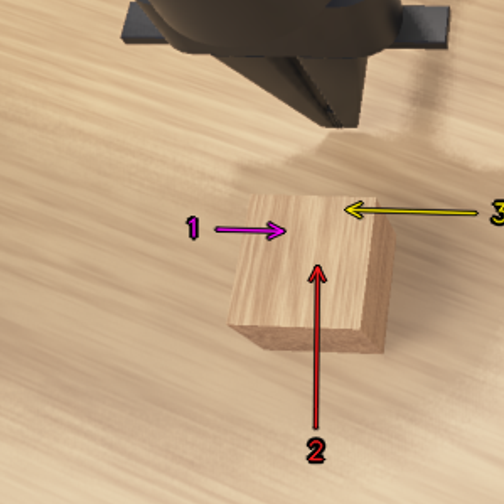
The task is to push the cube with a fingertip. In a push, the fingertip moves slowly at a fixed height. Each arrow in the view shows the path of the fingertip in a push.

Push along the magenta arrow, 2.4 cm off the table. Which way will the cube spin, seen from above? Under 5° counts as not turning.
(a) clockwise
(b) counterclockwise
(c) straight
a
